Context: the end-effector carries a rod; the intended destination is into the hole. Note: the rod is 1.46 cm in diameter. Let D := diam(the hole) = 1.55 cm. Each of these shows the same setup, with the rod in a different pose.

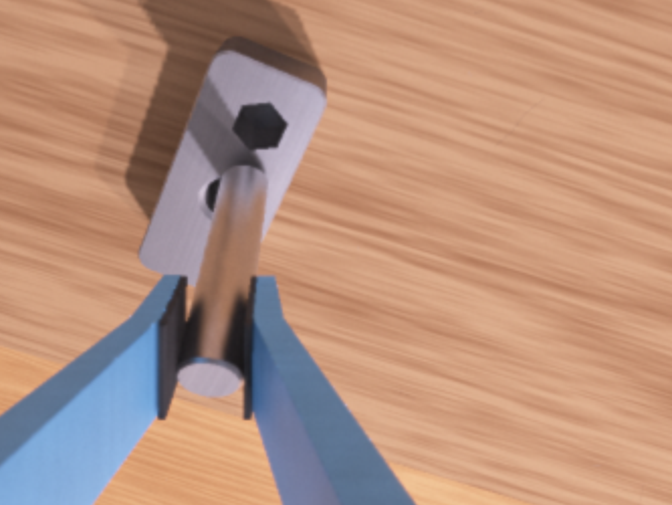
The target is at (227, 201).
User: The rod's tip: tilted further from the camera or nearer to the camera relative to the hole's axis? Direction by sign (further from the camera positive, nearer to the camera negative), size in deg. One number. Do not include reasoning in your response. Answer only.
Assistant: -12
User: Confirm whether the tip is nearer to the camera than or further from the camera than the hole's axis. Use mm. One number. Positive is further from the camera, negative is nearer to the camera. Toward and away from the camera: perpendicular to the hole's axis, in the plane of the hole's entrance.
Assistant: -9.7

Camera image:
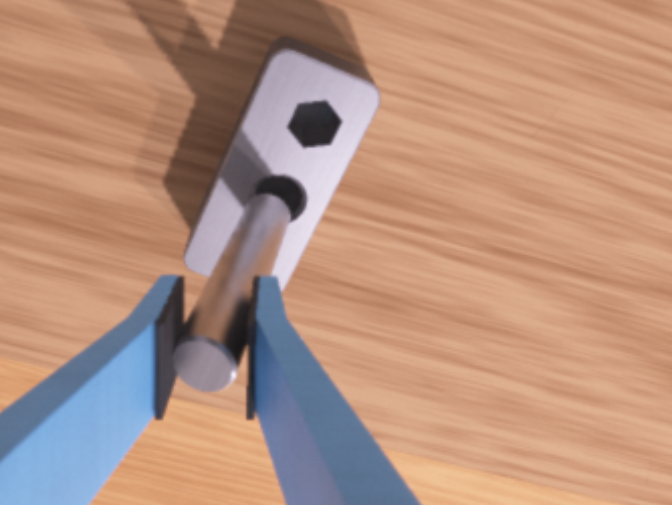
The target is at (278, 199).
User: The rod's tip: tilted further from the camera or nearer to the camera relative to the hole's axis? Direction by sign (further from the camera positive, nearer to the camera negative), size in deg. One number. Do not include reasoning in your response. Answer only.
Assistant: 0
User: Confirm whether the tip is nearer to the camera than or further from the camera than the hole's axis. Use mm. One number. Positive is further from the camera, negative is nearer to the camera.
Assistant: 3.3

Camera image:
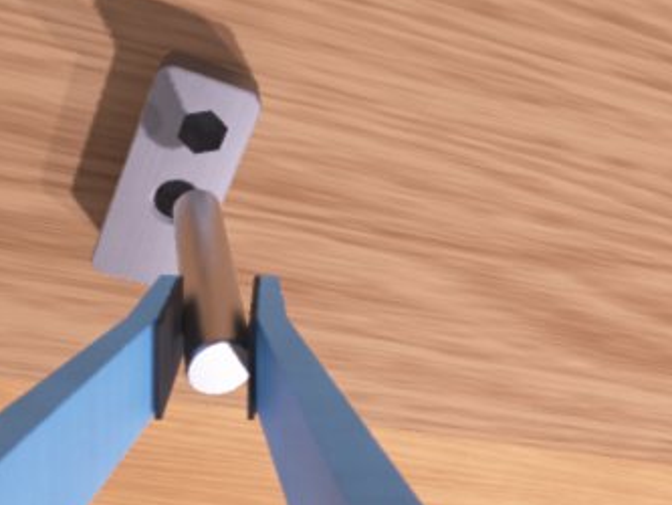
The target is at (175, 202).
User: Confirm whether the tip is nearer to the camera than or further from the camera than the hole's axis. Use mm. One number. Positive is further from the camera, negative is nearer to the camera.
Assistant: -9.5
